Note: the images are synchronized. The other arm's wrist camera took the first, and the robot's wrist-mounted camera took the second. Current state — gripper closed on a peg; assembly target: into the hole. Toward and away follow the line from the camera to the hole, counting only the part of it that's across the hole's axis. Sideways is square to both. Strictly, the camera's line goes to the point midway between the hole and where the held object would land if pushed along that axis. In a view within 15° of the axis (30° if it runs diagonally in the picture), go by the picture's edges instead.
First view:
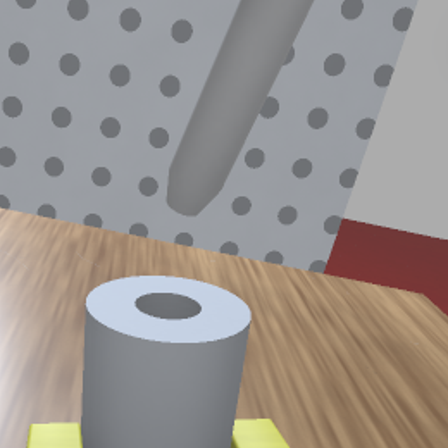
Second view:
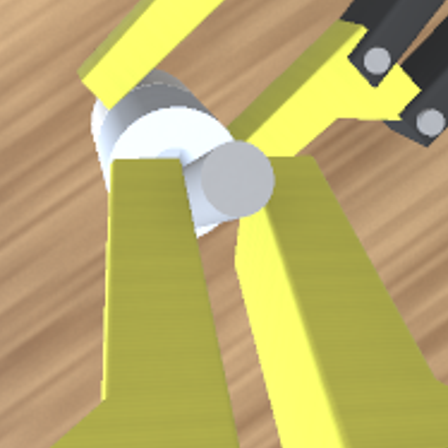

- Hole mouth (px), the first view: (168, 305)
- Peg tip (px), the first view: (182, 206)
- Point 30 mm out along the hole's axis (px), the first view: (194, 37)
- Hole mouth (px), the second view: (175, 175)
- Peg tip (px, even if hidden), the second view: (160, 210)
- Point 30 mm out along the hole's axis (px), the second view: (214, 246)
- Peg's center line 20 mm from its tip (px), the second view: (188, 198)
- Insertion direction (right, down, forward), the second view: [-0.16, -0.08, 0.98]
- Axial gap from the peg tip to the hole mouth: 11.4 mm
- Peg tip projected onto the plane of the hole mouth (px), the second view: (150, 186)
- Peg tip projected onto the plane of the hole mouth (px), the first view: (173, 293)

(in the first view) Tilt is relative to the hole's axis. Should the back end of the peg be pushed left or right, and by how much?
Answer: Left, 17°

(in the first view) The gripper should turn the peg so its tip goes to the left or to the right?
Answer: So the tip goes to the right.

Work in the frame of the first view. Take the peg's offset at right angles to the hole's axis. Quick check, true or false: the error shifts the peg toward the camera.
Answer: False

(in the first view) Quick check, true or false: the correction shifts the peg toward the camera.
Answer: True

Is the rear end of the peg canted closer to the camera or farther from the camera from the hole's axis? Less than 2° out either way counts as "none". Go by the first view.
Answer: Closer
